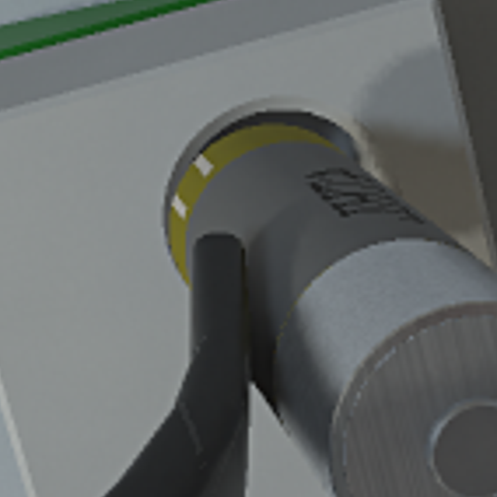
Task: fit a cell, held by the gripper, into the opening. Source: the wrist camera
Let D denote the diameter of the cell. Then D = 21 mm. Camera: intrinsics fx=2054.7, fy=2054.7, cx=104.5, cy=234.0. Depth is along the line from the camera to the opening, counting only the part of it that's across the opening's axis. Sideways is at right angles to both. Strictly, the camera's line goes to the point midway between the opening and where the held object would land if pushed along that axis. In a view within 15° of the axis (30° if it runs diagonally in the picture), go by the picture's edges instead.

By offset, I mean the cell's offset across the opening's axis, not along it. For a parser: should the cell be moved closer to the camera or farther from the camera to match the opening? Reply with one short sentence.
It should be moved farther from the camera.
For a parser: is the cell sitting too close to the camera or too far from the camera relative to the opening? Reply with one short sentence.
It is too close to the camera.
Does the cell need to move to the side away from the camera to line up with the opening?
Yes
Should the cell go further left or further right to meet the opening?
right
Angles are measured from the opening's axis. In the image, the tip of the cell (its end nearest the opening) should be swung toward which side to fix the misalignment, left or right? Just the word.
right
